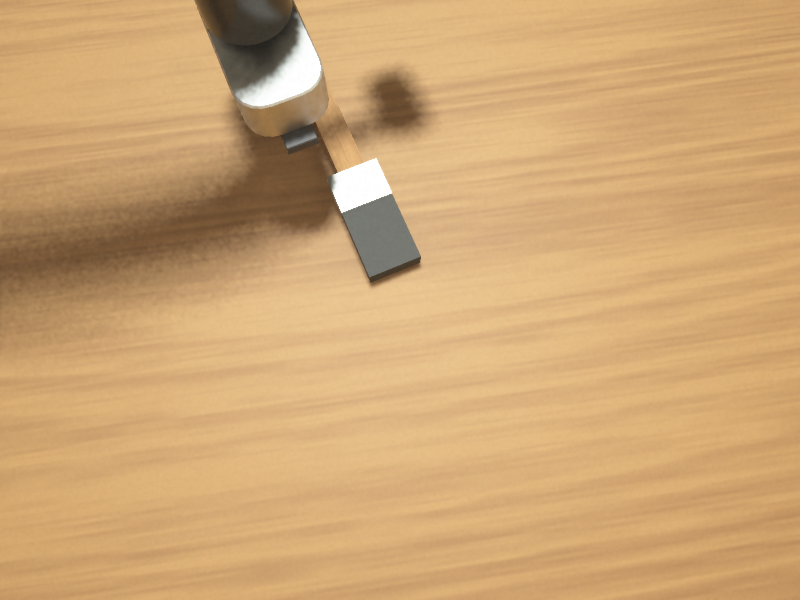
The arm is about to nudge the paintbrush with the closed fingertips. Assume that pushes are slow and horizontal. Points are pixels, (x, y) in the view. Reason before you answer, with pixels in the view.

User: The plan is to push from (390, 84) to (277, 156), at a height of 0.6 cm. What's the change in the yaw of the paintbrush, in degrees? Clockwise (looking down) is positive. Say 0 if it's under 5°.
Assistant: Center of mass: (349, 166)
Looking along the push, its line passes 3.4 cm right of the center of mass.
Pushing on the right turns it counterclockwise.
Answer: -39
